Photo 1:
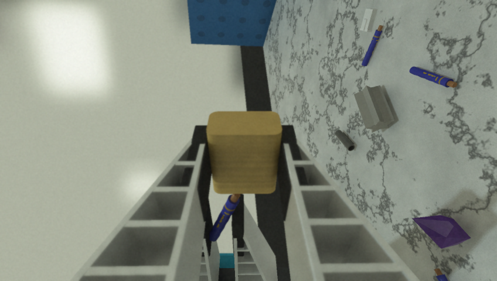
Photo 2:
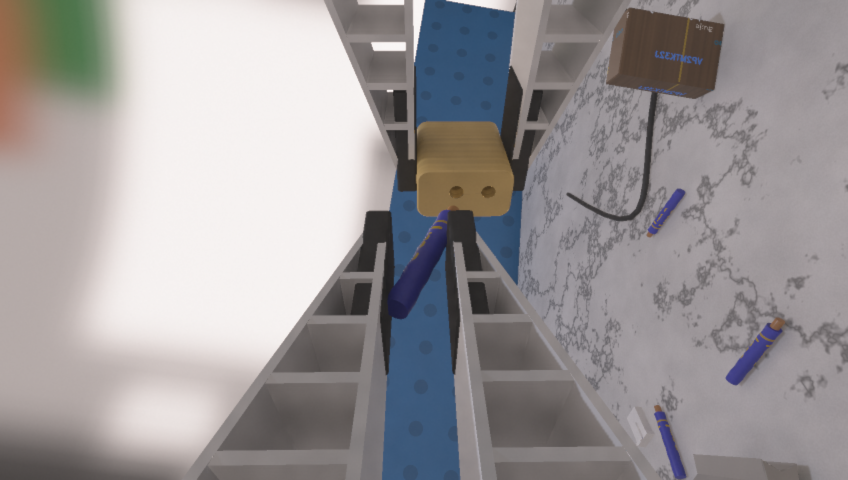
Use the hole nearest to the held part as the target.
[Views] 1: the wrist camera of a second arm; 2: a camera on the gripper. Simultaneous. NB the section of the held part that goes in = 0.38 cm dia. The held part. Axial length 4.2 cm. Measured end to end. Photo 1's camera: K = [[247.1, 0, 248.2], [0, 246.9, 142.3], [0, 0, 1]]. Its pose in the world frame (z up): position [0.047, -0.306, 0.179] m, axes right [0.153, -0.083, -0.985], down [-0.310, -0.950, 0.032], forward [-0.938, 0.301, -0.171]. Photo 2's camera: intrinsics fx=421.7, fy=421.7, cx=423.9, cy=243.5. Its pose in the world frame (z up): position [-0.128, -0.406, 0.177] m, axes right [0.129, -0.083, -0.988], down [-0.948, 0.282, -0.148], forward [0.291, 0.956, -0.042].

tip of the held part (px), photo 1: [236, 193]
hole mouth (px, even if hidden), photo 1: [239, 182]
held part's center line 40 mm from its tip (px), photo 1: [213, 235]
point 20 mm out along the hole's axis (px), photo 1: [239, 207]
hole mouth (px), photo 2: [456, 192]
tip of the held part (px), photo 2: [453, 210]
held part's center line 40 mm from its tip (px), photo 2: [398, 304]
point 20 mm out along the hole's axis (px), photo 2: [461, 232]
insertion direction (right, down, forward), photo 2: [-0.01, -0.64, 0.77]
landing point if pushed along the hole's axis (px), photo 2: [451, 193]
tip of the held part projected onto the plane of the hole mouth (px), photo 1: [236, 181]
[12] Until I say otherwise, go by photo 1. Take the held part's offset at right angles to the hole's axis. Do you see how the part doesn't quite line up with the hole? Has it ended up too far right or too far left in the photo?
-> It's ended up too far left.
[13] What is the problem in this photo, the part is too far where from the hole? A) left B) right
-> A
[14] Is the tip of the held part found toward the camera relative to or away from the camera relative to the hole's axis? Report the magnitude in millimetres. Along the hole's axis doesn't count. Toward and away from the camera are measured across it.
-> away, 0.5 mm
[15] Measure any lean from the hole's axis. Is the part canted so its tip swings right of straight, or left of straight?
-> Right
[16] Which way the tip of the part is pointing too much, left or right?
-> It points too much to the right.
